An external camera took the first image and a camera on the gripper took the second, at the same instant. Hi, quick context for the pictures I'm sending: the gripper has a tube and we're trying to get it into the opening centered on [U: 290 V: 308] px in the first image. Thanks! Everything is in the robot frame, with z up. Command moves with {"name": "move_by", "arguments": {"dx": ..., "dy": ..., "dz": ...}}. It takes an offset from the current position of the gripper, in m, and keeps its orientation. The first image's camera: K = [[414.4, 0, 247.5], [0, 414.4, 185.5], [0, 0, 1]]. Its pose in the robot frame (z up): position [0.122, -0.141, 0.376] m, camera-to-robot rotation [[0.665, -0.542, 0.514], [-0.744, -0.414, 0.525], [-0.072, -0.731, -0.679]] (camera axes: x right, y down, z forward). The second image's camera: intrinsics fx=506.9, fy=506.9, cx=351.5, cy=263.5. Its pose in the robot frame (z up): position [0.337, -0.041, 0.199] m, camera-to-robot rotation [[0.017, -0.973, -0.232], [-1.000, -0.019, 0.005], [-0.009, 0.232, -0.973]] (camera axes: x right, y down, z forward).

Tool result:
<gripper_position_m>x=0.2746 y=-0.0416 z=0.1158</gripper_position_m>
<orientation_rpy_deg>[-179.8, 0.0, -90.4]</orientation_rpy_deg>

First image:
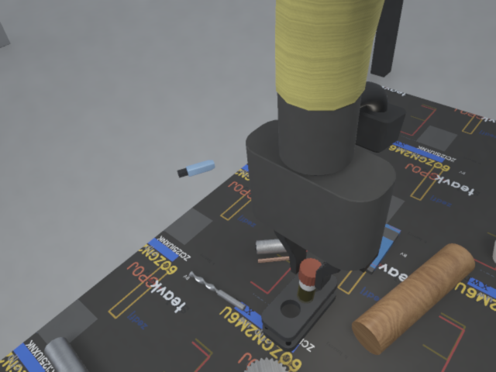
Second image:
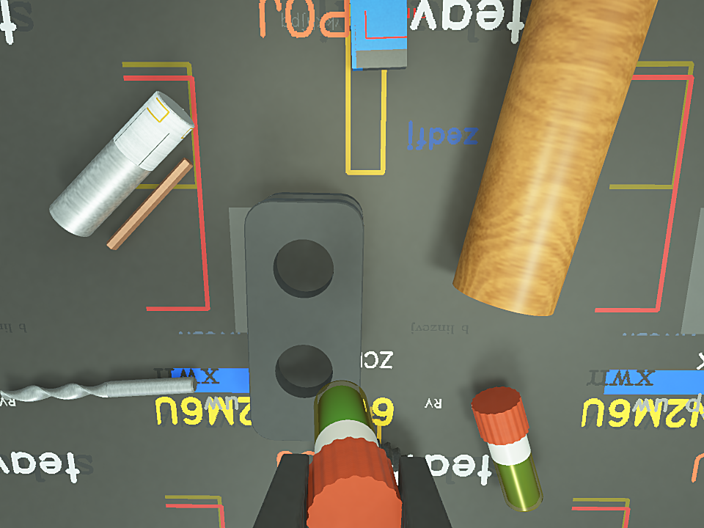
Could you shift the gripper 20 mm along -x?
{"name": "move_by", "arguments": {"dx": -0.0200, "dy": 0.0000, "dz": 0.0000}}

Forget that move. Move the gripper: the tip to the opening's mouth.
{"name": "move_by", "arguments": {"dx": -0.0040, "dy": 0.0118, "dz": -0.0259}}
